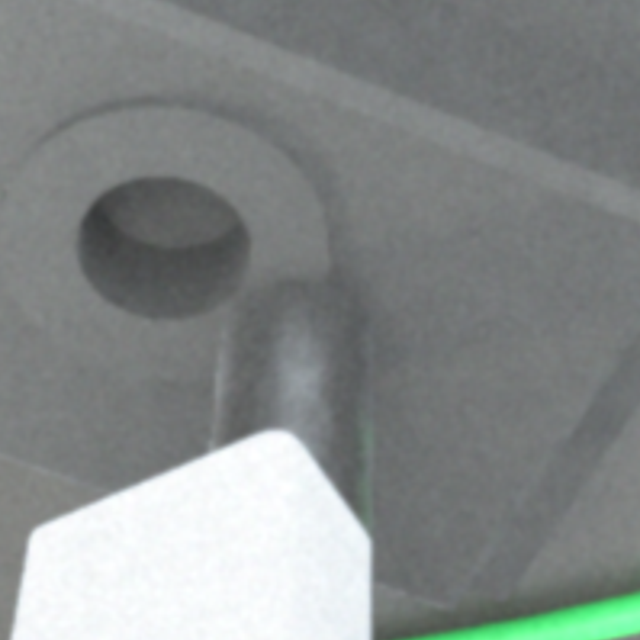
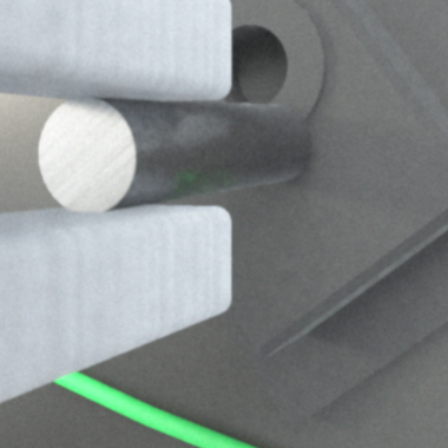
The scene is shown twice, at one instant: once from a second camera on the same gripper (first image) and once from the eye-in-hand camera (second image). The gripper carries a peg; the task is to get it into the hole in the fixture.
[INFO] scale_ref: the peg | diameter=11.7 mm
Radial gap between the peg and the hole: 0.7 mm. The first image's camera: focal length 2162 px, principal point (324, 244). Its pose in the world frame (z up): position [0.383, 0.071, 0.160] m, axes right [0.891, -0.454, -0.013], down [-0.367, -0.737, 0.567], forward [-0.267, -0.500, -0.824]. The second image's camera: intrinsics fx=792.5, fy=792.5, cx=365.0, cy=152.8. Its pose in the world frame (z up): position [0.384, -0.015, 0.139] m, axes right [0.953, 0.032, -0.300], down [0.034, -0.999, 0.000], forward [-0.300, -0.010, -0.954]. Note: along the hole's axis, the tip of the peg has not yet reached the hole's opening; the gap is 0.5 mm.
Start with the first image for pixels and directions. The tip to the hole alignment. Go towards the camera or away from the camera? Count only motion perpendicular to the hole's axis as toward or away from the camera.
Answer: Towards

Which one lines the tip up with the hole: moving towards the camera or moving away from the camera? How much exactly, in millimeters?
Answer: Towards, 7.0 mm

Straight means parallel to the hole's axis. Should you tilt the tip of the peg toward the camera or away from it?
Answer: away

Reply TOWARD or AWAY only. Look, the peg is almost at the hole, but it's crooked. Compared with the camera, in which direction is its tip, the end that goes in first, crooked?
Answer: TOWARD
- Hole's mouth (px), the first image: (163, 249)
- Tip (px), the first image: (298, 340)
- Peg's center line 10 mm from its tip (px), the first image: (293, 429)
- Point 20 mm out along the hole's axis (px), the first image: (141, 421)
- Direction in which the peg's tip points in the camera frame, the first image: [0.02, -0.61, 0.79]
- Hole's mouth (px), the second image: (248, 67)
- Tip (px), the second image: (276, 143)
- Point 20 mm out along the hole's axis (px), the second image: (180, 50)
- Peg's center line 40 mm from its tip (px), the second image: (106, 154)
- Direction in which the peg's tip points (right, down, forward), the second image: [0.33, -0.04, 0.94]
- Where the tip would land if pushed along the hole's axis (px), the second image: (277, 143)
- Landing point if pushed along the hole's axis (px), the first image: (298, 336)

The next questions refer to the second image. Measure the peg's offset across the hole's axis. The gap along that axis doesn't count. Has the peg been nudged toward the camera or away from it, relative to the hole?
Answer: Toward it

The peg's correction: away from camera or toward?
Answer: Away from the camera.
